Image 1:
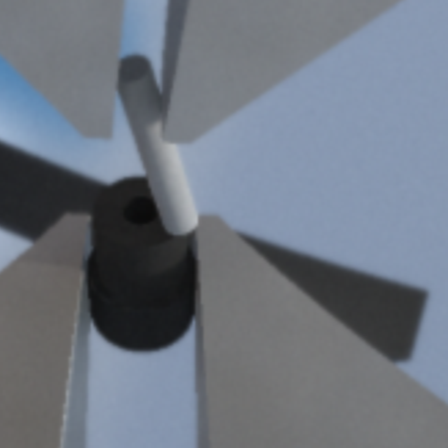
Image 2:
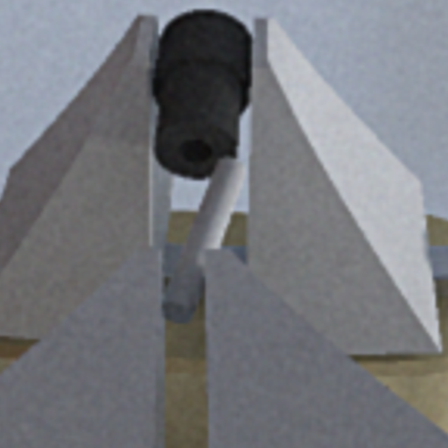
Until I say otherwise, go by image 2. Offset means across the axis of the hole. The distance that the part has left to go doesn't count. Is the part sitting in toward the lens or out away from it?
out

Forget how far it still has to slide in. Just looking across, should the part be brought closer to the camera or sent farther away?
closer

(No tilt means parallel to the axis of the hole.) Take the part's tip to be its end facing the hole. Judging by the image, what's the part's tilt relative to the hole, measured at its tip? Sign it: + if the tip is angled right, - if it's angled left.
12.0°

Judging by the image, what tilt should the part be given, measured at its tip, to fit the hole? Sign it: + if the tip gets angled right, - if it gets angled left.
-12.0°

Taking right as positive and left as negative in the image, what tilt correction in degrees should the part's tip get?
-12.0°

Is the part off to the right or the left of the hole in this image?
The right
